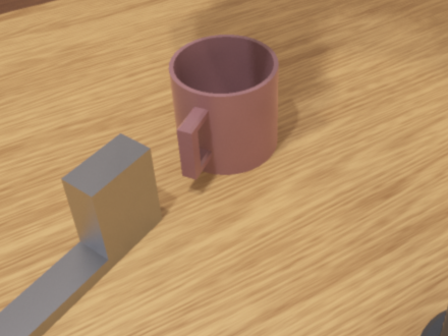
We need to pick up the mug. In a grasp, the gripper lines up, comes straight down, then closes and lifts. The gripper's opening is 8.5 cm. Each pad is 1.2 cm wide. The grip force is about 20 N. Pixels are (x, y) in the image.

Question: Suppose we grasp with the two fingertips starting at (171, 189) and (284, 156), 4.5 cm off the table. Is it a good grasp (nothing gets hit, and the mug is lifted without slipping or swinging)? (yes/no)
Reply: no
